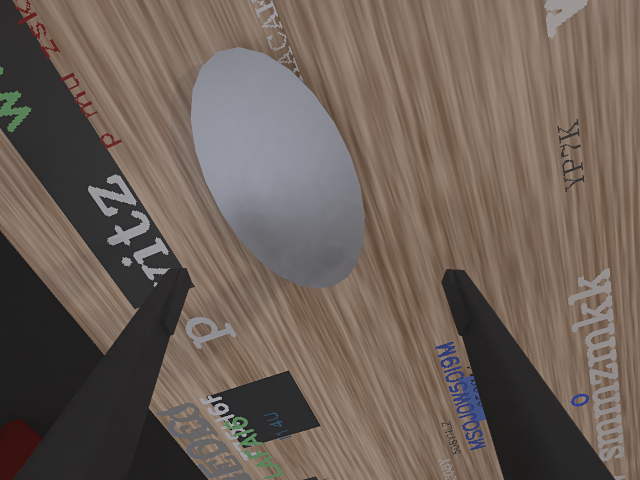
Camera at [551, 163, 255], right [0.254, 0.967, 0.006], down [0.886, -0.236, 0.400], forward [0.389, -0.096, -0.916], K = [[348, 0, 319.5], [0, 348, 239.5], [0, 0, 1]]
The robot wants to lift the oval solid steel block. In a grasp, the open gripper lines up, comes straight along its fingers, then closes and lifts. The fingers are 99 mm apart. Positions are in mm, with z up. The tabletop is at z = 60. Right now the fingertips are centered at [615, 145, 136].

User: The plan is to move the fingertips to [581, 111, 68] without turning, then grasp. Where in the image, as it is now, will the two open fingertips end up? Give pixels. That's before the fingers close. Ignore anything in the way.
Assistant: [147, 173] and [331, 174]

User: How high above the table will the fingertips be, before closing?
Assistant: 8 mm

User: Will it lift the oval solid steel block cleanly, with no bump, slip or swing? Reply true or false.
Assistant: false

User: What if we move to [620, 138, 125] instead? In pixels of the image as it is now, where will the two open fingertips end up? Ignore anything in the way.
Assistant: [186, 273] and [418, 274]

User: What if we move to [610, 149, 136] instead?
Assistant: [193, 260] and [451, 260]

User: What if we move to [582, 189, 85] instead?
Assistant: [283, 140] and [490, 141]

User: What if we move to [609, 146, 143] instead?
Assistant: [177, 269] and [448, 269]

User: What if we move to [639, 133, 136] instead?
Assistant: [184, 328] and [420, 328]

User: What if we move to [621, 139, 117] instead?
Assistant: [194, 266] and [415, 267]

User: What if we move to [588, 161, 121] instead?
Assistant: [211, 188] and [461, 190]

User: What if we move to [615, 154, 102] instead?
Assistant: [230, 234] and [437, 235]
